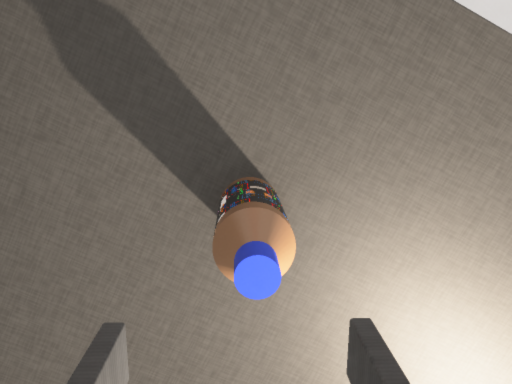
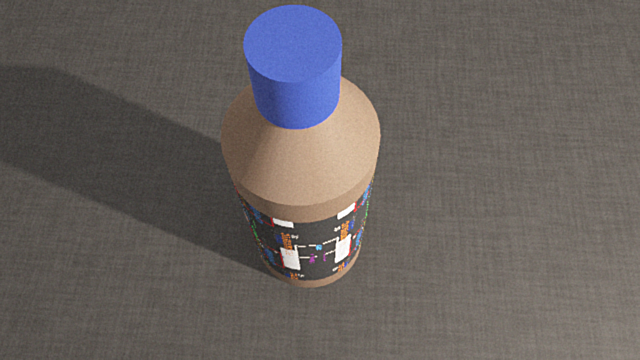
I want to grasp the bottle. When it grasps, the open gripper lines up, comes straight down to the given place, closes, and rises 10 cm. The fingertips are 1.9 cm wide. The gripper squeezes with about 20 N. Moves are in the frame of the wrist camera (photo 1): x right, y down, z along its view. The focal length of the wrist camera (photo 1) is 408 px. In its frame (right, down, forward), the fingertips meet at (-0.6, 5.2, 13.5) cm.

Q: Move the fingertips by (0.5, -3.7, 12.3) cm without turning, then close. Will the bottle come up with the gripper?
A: No

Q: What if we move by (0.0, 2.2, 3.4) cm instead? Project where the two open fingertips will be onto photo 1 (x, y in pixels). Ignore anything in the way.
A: (153, 372) and (329, 368)

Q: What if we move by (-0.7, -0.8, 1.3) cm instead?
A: (120, 314) and (322, 311)

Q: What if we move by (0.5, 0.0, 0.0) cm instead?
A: (143, 351) and (363, 346)
